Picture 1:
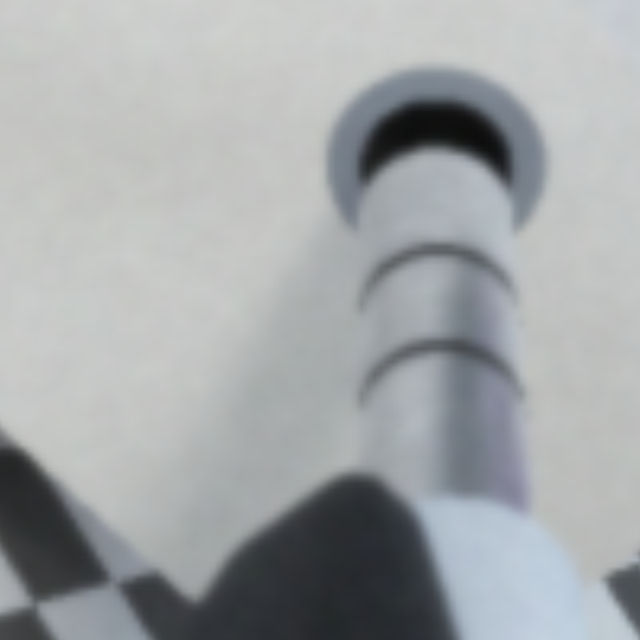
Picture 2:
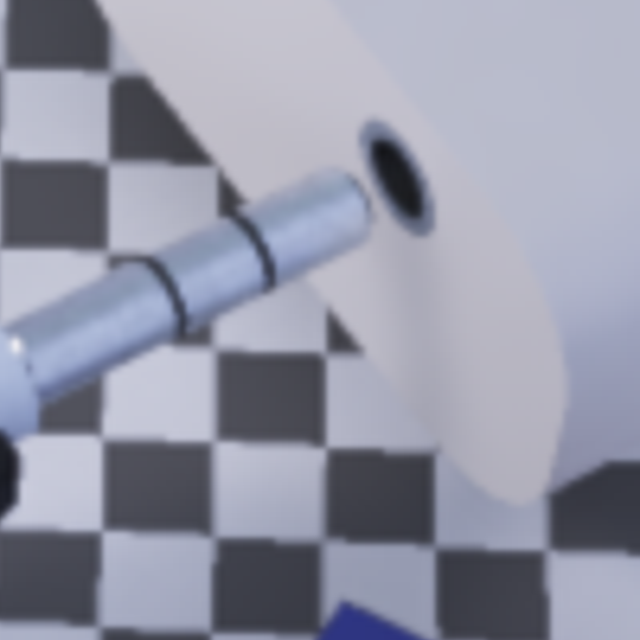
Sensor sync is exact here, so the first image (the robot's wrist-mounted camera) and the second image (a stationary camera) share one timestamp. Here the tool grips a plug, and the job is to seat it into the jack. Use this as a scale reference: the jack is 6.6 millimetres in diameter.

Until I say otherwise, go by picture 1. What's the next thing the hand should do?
It's lined up and straight, so guide it straight in.
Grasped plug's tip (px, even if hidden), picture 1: (435, 208)
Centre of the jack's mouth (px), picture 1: (436, 166)
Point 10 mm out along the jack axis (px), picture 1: (433, 286)
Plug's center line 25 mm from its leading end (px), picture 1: (445, 533)
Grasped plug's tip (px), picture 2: (355, 200)
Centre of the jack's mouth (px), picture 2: (397, 177)
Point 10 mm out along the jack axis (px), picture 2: (281, 238)
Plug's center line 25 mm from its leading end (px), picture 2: (62, 345)
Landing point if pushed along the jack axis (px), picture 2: (397, 177)
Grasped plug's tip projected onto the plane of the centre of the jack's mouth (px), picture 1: (436, 166)
